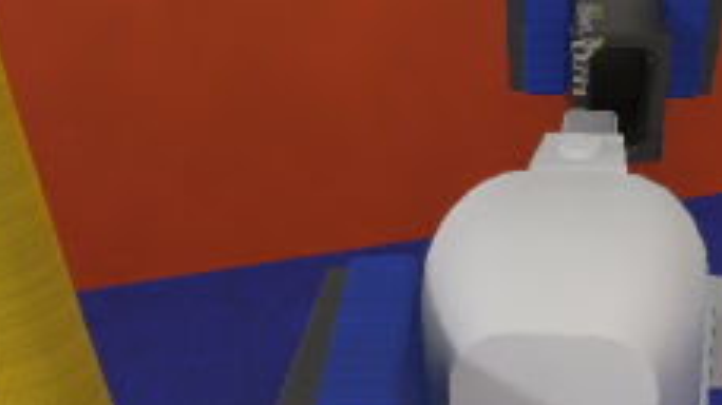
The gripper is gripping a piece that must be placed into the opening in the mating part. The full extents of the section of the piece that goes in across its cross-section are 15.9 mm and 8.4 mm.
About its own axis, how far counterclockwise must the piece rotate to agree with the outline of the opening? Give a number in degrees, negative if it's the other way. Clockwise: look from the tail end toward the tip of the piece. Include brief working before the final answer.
Across its tip, its midline runs from (565, 155) to (615, 157)
Matched to the opening, that would run from (565, 154) to (615, 158)
So it's rolled about 2° counterclockwise
So: -2

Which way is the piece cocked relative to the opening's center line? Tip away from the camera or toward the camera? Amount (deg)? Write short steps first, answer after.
Tip at (590, 156)
50 mm back along its center line: (569, 307)
If it were straight, that would be at (611, 348)
The difference has a component of 43.3 px toward the camera
At about 6.32 px/mm, that's 43.3 / 6.32 = 6.9 mm
Its tail end leans asin(6.9 / 50) = 8° that way, so its tip points away from the camera
So: Away, 8°

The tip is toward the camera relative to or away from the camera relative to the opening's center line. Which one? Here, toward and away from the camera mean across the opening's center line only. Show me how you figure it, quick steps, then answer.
Tip at (590, 156), opening at (619, 101)
Gap along the axis ≈ 9.0 mm
Pushed straight in, it lands at (587, 129)
Its miss has a component of 23.5 px away from the camera
Scale that way ≈ 5.53 px/mm
Offset = 23.5 / 5.53 = 4.2 mm
So: Away

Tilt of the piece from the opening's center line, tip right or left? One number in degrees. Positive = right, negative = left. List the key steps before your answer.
Tip at (590, 156)
50 mm back along its center line: (569, 307)
If it were straight, that would be at (611, 348)
The difference has a component of 35.5 px left
At about 7.92 px/mm, that's 35.5 / 7.92 = 4.5 mm
Its tail end leans asin(4.5 / 50) = 5° that way, so its tip points right
So: 5
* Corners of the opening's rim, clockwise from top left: (593, 51), (653, 52), (644, 148), (588, 147)
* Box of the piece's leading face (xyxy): [565, 110, 616, 201]
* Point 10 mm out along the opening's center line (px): (624, 130)
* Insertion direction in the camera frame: [-0.05, -0.64, 0.76]
